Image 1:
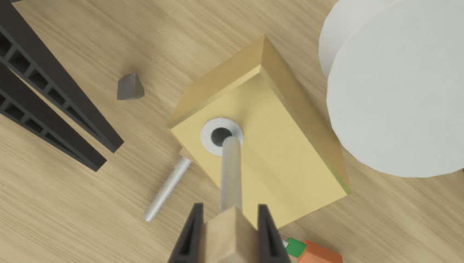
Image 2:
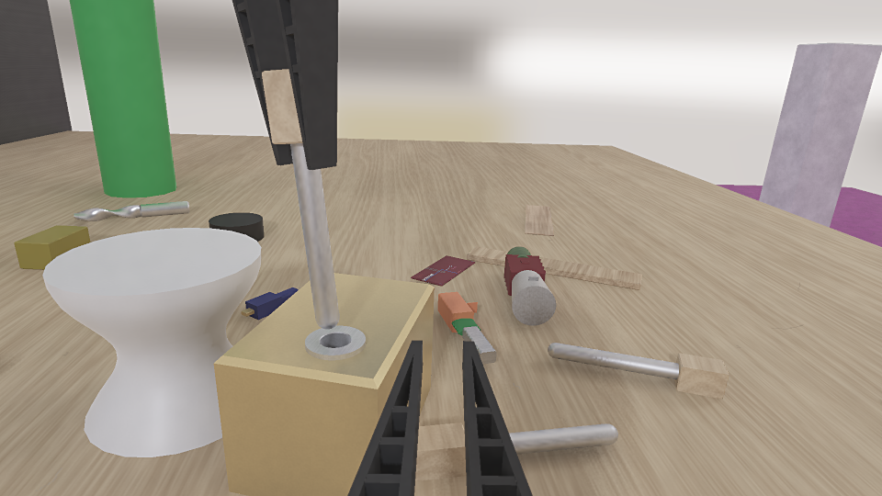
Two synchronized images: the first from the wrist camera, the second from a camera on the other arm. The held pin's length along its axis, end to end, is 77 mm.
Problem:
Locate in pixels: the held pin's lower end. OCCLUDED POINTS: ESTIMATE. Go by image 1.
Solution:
(231, 141)

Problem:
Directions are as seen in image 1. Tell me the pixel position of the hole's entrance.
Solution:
(221, 137)

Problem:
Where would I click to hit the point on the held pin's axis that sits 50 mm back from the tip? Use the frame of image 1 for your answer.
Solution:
(230, 212)

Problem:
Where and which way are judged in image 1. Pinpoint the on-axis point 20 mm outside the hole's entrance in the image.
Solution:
(215, 162)

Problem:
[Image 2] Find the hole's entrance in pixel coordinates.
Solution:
(335, 339)

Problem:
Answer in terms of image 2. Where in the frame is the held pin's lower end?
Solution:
(329, 327)

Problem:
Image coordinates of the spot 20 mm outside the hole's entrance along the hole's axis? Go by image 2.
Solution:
(333, 279)

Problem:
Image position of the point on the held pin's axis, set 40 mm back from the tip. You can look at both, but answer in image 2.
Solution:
(311, 202)

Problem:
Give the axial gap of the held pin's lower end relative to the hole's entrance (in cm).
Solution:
0.2 cm

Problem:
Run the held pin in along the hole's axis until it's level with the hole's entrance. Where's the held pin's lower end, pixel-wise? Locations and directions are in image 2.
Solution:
(329, 333)

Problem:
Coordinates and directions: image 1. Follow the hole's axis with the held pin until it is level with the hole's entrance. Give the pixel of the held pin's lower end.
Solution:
(232, 139)

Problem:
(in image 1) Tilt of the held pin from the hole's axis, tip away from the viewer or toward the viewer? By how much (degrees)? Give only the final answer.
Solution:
Away, 4 deg

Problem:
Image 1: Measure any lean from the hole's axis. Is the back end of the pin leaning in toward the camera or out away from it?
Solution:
toward

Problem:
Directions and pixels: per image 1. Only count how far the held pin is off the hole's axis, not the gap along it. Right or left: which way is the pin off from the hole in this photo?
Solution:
It's off to the right.

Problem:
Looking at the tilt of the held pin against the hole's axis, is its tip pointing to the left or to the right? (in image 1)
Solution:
Left
